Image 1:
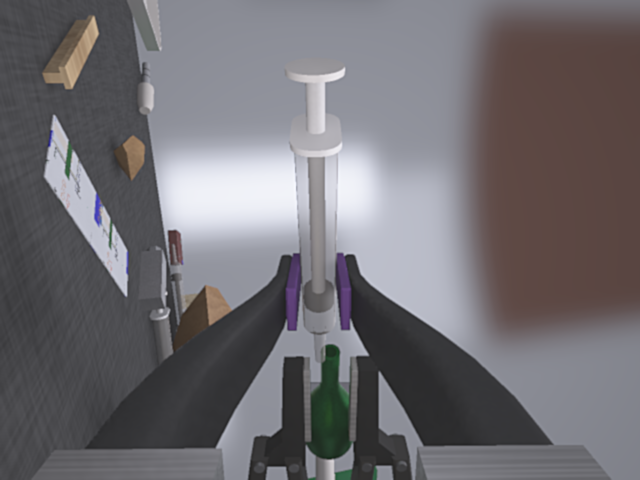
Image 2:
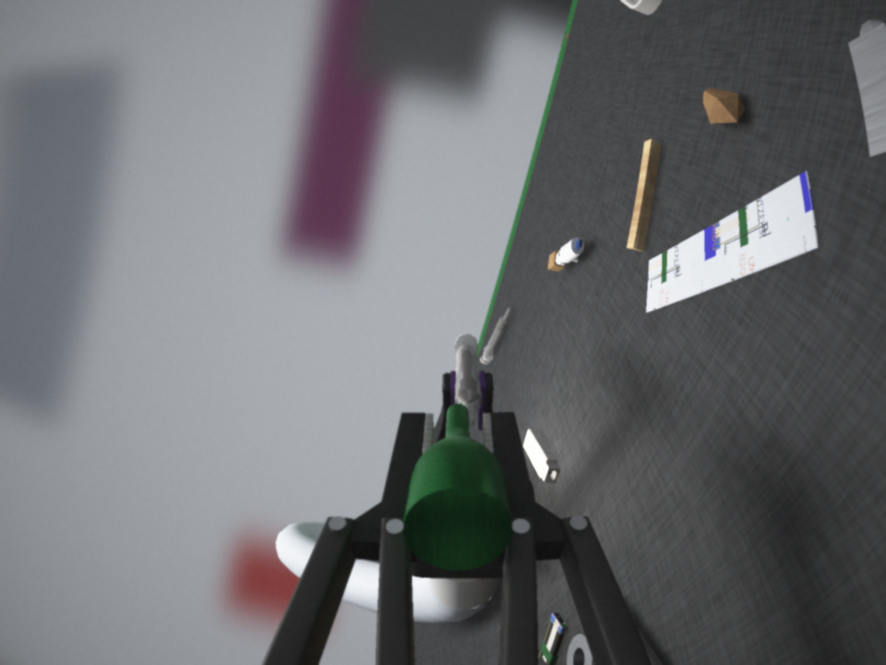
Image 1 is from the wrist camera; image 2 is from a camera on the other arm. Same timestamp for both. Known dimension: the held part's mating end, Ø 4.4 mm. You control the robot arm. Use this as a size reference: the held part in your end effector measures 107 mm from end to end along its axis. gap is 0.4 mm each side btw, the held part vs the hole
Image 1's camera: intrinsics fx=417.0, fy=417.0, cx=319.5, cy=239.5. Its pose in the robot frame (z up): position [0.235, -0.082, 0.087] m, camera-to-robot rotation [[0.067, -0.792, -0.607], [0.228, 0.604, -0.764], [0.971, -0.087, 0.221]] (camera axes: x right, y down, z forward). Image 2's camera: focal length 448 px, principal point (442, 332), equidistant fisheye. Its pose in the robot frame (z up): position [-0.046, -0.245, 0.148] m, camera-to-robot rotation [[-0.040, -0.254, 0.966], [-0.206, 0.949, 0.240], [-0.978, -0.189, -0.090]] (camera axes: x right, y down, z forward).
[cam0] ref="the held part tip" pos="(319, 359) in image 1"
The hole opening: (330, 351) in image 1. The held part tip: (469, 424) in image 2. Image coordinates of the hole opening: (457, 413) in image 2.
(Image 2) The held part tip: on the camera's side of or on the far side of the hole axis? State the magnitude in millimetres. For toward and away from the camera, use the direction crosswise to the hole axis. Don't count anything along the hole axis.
6.0 mm to the far side

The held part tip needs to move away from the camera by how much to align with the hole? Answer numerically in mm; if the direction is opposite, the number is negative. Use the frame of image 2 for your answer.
-6.0

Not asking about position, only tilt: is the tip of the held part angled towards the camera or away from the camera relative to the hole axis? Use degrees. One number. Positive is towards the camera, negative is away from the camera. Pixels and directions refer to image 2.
0
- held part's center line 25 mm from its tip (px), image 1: (319, 314)
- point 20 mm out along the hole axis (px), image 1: (331, 318)
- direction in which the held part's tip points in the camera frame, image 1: [0.01, 0.78, 0.62]
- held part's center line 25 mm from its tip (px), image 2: (468, 398)
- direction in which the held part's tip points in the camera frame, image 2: [-0.04, 0.24, -0.97]
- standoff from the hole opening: 3.6 mm
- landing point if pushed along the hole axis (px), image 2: (469, 428)
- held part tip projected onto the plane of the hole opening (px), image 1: (320, 364)
